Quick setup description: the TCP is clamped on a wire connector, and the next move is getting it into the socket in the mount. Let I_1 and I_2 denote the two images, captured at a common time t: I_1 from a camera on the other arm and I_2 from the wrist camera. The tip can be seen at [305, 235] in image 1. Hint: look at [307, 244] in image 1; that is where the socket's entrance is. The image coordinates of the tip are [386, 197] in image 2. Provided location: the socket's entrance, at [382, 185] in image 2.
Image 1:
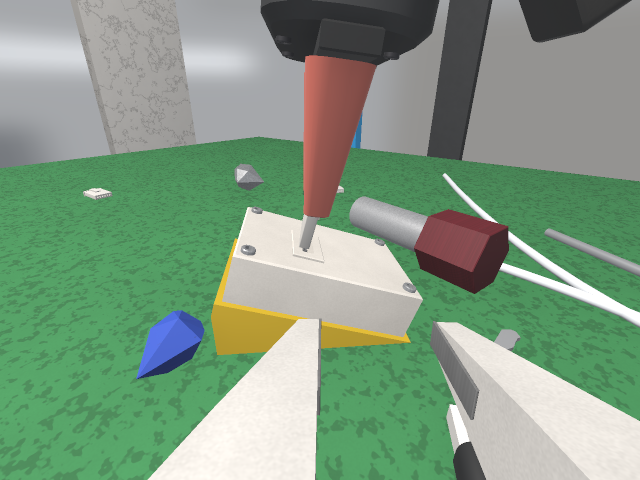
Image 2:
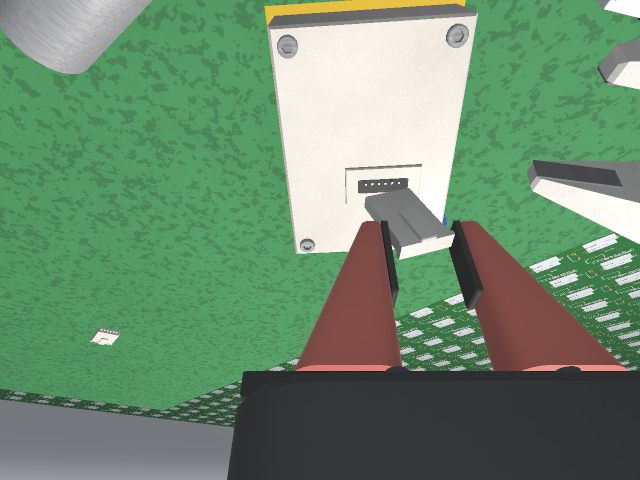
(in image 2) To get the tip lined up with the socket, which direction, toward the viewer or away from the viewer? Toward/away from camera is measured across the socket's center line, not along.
Toward
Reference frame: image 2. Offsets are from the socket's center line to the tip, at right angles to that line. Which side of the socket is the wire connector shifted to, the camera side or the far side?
The far side, 2.5 mm.
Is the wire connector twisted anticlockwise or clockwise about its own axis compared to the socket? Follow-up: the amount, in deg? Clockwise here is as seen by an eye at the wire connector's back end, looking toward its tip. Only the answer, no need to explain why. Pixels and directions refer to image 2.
3.3 deg clockwise
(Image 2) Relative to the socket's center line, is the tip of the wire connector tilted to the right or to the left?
Left
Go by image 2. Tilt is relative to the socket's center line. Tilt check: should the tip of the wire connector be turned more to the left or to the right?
right
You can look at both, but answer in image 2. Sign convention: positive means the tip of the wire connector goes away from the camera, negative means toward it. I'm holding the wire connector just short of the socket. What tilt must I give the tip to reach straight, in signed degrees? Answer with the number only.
11.1
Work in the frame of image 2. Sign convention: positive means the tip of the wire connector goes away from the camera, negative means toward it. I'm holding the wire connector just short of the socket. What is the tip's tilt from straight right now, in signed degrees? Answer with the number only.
-11.1
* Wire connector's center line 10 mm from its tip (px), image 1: [309, 219]
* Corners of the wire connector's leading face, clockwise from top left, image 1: [301, 222], [311, 224], [309, 249], [298, 247]
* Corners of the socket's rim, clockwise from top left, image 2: [357, 180], [408, 177], [407, 191], [357, 193]
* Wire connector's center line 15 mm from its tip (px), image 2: [406, 221]
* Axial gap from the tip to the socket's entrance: 4.5 mm
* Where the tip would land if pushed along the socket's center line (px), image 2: [385, 191]
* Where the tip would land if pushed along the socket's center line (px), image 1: [302, 243]
